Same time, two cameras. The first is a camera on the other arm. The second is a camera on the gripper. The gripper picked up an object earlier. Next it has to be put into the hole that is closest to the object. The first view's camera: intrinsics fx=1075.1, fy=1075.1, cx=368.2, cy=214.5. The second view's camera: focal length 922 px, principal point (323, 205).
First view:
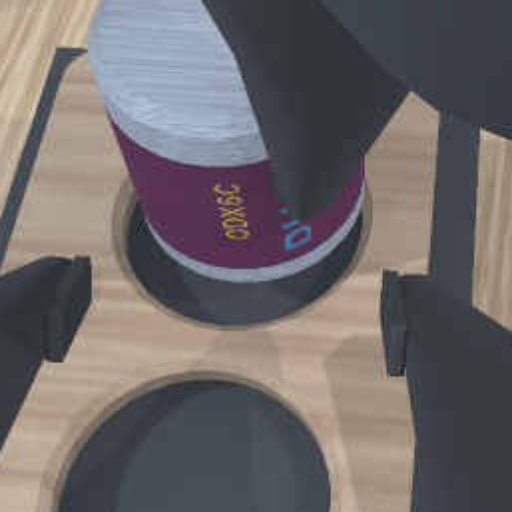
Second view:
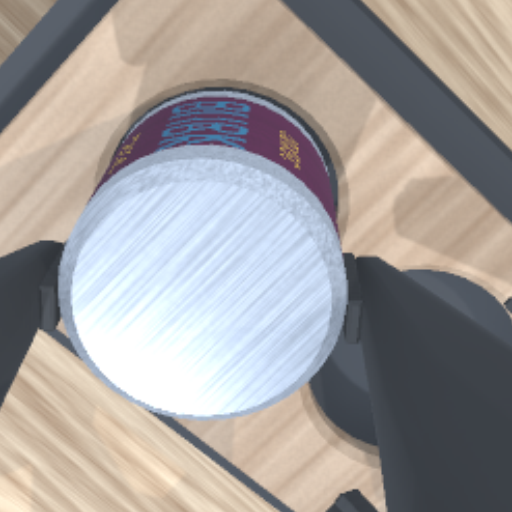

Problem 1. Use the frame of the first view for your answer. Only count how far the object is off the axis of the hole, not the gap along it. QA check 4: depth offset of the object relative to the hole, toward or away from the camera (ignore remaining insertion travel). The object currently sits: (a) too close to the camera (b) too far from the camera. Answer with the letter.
b

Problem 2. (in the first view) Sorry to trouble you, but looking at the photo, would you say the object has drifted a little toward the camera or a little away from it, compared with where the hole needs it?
away

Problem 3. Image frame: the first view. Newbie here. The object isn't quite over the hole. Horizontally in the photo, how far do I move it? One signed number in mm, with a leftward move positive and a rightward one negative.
+2.7 mm

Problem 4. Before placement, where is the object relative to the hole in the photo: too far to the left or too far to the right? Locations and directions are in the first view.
It's too far to the right.

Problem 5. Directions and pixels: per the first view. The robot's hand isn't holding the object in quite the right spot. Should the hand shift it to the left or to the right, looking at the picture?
It should shift it to the left.
